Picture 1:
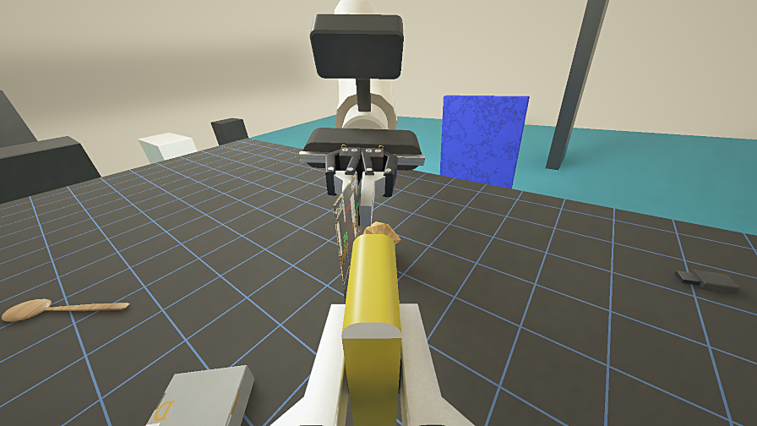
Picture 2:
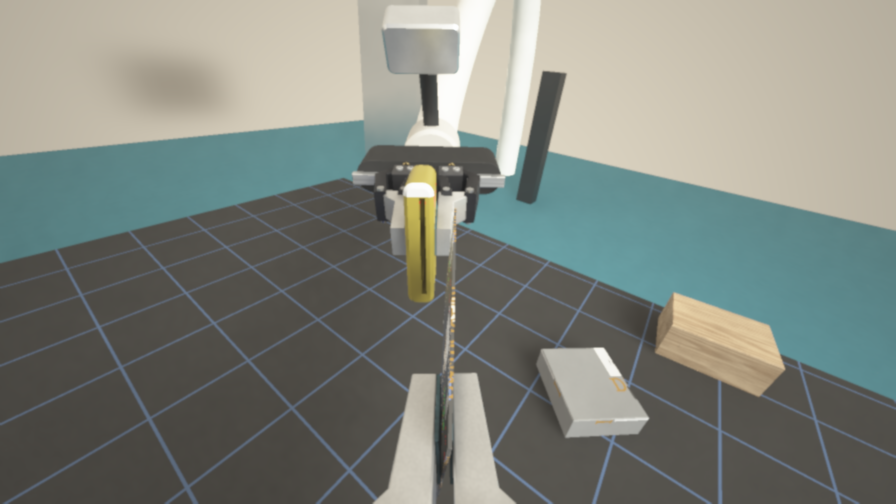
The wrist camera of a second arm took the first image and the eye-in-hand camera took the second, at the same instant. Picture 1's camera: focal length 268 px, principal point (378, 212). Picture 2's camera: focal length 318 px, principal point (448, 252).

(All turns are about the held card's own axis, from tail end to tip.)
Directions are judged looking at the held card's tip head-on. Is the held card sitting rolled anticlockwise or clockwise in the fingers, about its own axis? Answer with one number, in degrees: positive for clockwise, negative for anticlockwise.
-5
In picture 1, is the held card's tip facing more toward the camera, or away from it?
toward
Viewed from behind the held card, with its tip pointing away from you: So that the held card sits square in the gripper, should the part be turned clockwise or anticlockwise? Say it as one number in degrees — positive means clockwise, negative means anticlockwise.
-5
